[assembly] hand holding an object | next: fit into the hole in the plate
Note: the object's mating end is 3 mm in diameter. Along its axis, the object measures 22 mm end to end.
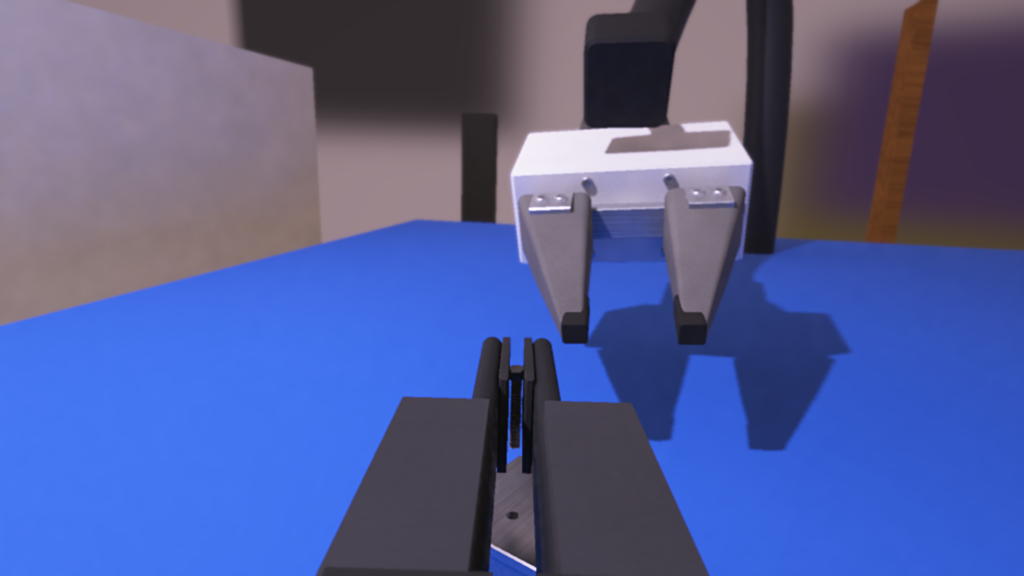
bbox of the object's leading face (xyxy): [508, 443, 520, 449]
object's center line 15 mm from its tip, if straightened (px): [516, 393]
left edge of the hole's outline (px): [506, 515]
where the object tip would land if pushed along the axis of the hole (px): [513, 493]
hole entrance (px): [512, 515]
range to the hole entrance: 15.3 cm
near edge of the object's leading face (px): [514, 449]
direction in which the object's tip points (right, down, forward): [-0.02, 0.97, 0.23]
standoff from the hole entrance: 0.0138 m
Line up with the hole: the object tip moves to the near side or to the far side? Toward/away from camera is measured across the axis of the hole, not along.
near side
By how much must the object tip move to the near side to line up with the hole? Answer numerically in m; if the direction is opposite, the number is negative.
0.0096
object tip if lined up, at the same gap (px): [514, 466]
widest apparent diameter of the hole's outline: 13 px
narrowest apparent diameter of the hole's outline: 8 px
